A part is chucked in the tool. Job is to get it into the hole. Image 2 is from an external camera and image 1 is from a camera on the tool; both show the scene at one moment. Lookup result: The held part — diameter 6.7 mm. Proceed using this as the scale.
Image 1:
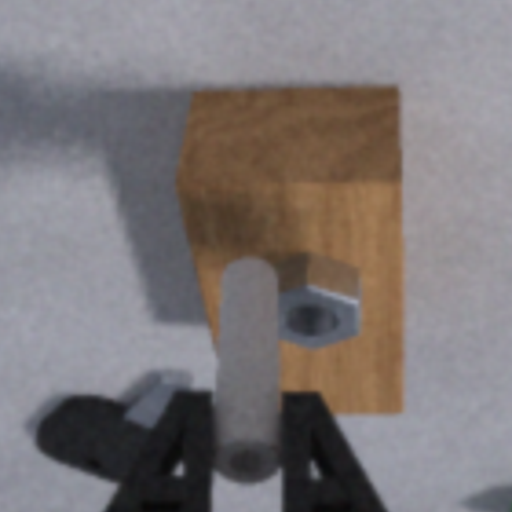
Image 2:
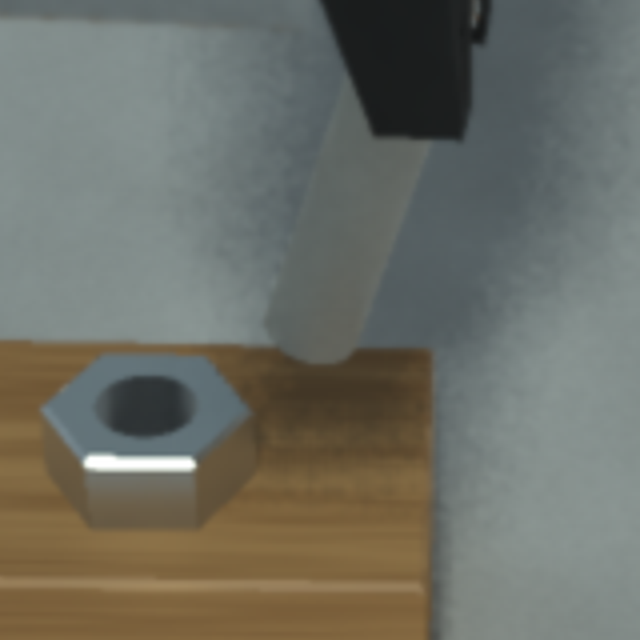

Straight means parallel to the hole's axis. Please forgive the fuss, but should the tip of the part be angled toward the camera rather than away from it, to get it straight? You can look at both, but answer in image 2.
Yes
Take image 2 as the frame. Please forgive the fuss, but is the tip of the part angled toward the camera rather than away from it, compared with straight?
No
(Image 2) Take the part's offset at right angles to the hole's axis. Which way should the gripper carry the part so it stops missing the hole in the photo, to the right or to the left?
It should carry it to the left.
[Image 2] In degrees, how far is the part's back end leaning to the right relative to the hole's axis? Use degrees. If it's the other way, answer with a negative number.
+15
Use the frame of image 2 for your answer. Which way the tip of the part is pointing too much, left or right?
It points too much to the left.
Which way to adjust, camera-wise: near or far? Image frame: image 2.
Near.
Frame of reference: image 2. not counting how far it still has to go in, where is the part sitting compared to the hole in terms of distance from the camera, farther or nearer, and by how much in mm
farther, 6 mm
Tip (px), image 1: [249, 280]
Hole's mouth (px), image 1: [310, 320]
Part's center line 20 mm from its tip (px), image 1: [247, 388]
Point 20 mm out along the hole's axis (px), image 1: [302, 454]
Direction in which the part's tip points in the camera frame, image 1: [-0.03, -0.33, 0.94]
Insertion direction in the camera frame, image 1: [0.06, -0.59, 0.81]
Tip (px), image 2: [310, 330]
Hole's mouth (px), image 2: [146, 406]
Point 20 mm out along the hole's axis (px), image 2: [129, 162]
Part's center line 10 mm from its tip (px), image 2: [346, 227]
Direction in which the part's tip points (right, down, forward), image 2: [-0.35, 0.64, 0.69]
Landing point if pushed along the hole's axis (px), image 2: [311, 352]
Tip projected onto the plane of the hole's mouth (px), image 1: [250, 268]
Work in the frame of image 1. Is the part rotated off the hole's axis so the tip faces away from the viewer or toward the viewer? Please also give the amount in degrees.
17° away
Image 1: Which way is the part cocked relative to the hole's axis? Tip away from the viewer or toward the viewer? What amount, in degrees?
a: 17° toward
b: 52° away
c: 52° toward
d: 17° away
d
